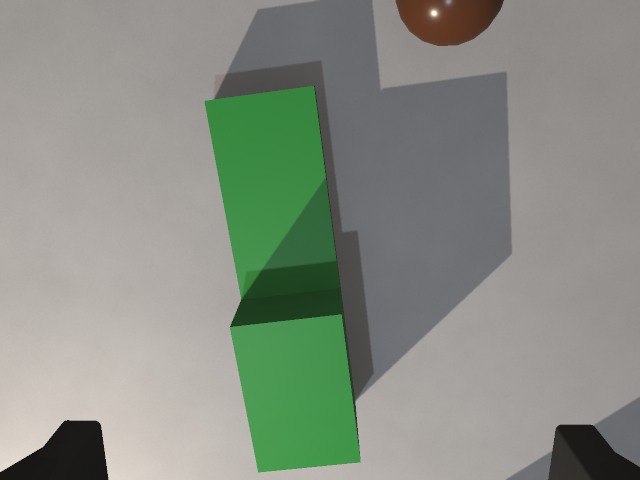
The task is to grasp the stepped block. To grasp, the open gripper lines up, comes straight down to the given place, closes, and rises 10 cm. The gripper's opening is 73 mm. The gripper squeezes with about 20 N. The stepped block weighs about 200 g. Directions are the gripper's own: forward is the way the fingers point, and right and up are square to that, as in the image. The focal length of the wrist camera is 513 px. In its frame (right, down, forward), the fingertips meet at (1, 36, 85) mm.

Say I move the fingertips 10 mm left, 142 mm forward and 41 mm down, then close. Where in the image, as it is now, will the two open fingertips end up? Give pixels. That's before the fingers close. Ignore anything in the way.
(224, 319) and (385, 320)

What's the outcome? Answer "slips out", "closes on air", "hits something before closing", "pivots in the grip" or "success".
success
